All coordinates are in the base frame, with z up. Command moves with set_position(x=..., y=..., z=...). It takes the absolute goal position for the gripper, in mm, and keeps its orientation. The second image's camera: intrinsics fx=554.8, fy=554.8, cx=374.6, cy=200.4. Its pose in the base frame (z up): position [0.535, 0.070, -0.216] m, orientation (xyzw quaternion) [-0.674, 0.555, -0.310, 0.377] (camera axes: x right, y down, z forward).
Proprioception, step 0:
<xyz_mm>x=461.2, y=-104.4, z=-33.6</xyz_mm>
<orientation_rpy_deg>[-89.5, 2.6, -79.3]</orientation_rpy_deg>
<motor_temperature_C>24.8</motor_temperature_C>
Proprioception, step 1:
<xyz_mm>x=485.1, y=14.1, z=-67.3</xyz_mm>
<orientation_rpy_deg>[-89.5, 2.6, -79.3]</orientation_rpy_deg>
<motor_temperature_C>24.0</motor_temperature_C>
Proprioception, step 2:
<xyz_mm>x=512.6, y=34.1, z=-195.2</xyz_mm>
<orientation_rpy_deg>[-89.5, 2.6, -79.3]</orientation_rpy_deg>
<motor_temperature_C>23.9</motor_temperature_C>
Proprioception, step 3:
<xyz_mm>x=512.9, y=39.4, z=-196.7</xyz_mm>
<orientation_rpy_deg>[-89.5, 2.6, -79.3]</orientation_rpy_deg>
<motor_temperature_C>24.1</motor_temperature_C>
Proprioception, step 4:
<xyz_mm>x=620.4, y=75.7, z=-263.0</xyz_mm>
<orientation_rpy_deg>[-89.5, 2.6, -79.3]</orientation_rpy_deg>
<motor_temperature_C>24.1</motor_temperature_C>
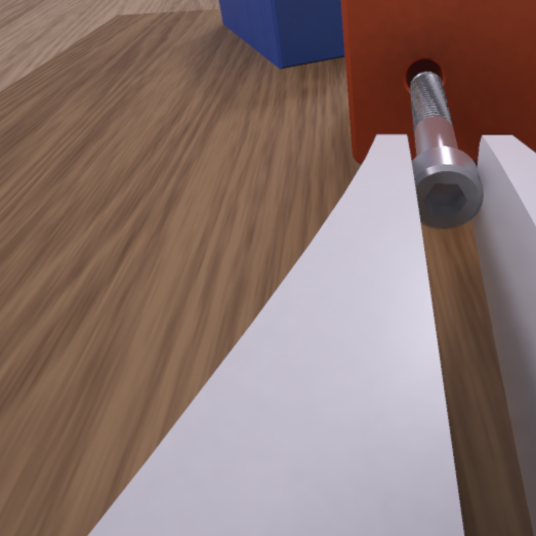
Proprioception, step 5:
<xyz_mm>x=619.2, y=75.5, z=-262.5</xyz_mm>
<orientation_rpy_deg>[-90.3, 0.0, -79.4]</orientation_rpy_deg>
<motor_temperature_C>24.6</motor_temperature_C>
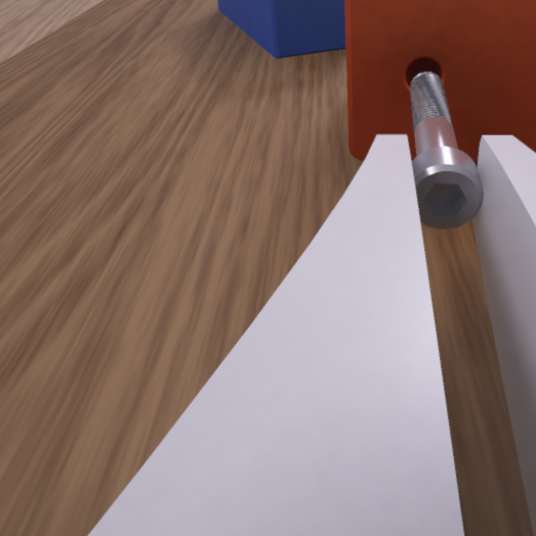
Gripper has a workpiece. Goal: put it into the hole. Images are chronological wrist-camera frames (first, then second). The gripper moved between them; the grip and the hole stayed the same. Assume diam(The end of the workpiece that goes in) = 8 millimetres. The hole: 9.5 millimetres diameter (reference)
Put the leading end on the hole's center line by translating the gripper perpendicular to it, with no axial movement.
set_position(x=619.2, y=75.6, z=-263.0)

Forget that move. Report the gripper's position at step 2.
x=512.6, y=34.1, z=-195.2
